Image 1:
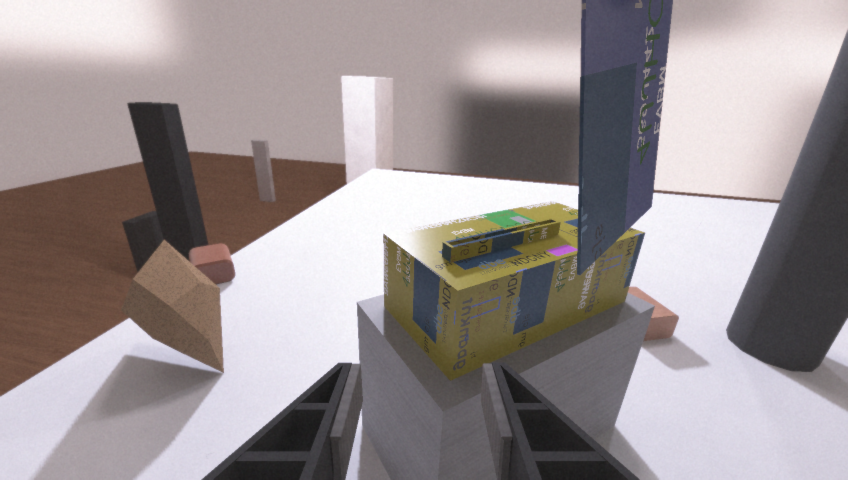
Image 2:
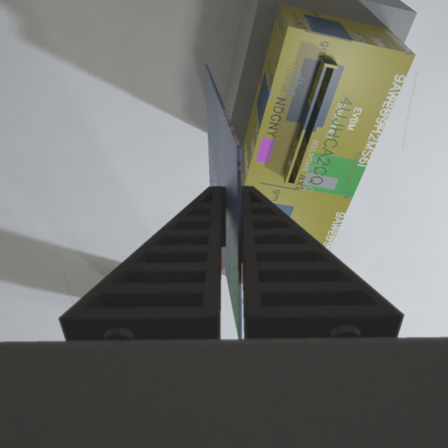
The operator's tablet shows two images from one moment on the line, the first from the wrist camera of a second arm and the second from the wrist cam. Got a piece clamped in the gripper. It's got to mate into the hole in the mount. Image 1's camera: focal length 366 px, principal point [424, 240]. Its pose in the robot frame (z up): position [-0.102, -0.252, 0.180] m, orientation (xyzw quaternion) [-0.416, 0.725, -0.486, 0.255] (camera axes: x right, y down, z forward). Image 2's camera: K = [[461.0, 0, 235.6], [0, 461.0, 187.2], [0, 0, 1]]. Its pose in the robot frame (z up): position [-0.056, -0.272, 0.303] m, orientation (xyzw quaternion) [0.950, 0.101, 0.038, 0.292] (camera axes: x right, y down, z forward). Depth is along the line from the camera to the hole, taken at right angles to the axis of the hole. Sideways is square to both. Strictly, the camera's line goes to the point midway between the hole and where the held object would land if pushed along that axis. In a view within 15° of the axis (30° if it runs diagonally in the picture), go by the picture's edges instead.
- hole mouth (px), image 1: [506, 231]
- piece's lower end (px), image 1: [619, 236]
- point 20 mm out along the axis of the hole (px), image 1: [513, 182]
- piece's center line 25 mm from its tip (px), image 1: [625, 154]
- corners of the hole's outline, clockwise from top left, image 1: [447, 242], [551, 219], [556, 221], [452, 245]
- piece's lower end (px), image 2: [208, 132]
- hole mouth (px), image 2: [309, 129]
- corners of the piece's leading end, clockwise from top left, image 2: [204, 67], [207, 67], [211, 190], [209, 190]
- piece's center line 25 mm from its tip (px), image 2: [214, 156]
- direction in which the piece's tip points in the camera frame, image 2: [-0.14, -0.44, 0.89]
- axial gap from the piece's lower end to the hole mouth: 13.1 mm
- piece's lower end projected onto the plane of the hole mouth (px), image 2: [209, 118]
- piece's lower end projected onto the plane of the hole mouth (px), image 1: [609, 274]

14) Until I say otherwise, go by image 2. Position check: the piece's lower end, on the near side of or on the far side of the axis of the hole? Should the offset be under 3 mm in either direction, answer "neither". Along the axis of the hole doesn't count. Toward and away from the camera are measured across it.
near side

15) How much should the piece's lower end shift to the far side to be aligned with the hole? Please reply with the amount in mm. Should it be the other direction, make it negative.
11.6

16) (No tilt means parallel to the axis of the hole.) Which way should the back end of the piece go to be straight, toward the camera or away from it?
Away from the camera, by 7°.

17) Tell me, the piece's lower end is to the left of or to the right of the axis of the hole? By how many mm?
41.4 mm left

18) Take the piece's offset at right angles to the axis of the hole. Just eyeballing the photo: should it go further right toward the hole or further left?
It should go further right.

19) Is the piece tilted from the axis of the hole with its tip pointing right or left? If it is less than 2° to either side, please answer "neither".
left

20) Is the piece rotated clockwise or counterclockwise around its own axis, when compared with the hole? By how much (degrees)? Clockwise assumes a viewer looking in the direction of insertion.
12° counterclockwise

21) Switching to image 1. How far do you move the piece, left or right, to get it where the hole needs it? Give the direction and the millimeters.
36.5 mm left

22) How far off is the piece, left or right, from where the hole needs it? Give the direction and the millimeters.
36.5 mm right

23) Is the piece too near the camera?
Yes
